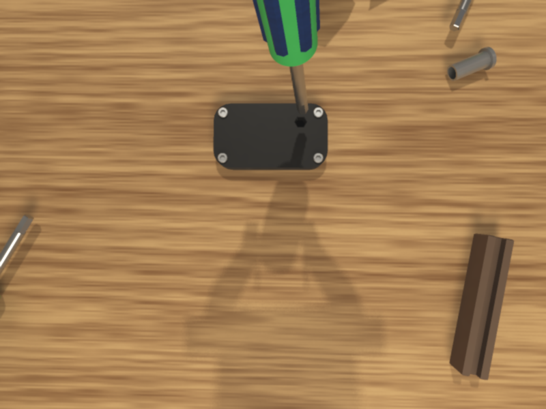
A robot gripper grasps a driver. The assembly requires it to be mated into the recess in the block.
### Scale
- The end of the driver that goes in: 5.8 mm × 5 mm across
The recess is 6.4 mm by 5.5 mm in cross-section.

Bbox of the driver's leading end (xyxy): [297, 105, 308, 114]
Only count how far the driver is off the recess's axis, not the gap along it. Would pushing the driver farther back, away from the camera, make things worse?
Yes
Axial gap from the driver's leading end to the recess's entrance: 1.7 cm
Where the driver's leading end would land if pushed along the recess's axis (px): (300, 119)
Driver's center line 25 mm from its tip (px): (298, 83)
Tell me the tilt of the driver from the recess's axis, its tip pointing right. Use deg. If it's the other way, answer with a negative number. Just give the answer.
10
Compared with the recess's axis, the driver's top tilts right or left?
Left
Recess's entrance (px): (300, 121)
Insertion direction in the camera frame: [0.02, 0.03, 1.00]
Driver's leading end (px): (302, 109)
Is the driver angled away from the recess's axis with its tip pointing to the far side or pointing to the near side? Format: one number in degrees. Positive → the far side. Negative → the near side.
-8
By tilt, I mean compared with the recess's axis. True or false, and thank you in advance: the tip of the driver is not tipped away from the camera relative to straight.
True
